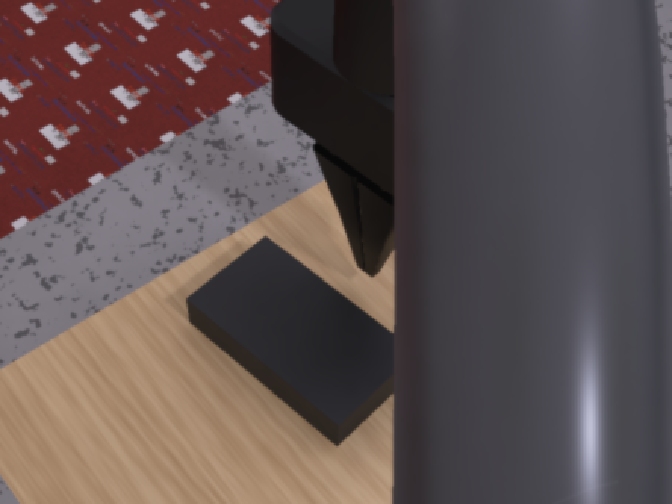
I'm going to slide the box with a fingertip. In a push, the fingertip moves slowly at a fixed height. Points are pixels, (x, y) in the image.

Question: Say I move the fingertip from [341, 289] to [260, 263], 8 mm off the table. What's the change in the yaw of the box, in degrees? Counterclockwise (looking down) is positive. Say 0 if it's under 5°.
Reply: 10
